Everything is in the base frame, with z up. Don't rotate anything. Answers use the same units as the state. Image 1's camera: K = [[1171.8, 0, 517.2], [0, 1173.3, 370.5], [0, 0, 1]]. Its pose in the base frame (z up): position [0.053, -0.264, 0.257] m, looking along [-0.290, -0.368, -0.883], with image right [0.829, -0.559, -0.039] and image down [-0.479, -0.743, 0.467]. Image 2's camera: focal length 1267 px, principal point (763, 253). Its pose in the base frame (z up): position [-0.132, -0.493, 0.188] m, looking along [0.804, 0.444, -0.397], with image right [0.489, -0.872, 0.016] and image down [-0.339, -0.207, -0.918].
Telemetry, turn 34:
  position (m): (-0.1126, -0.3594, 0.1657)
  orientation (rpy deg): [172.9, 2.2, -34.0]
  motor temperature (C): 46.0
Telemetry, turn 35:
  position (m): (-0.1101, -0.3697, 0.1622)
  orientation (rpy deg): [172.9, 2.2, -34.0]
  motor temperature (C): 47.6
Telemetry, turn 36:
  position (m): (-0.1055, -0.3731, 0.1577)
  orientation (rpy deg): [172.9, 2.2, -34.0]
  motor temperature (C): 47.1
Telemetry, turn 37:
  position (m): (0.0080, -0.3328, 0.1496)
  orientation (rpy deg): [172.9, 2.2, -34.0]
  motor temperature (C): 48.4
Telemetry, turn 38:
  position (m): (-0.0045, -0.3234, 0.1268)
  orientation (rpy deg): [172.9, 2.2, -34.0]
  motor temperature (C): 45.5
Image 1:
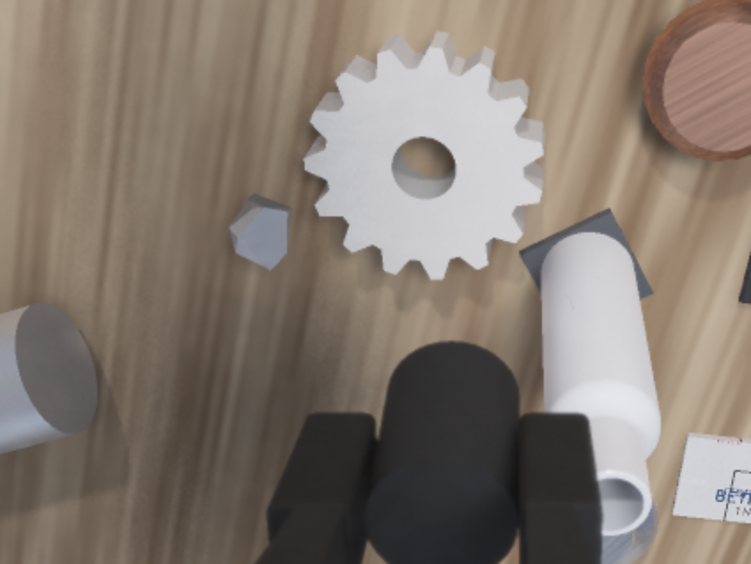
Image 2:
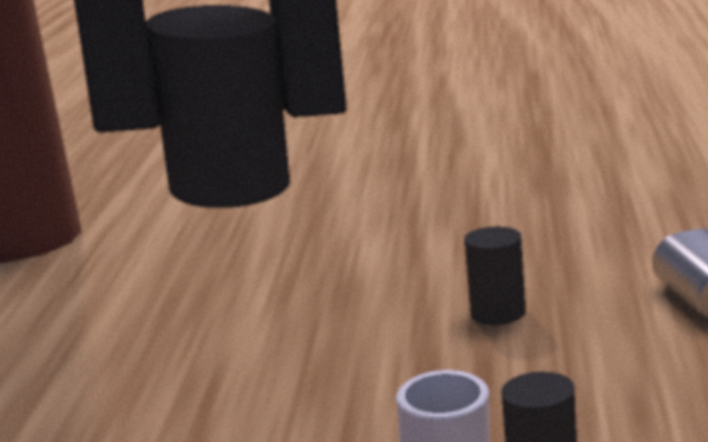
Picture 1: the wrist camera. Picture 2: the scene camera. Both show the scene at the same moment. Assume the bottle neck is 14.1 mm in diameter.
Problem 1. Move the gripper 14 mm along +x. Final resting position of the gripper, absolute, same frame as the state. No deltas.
(0.0095, -0.3234, 0.1268)
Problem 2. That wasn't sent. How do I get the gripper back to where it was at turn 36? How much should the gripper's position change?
(-0.1010, -0.0497, 0.0309)
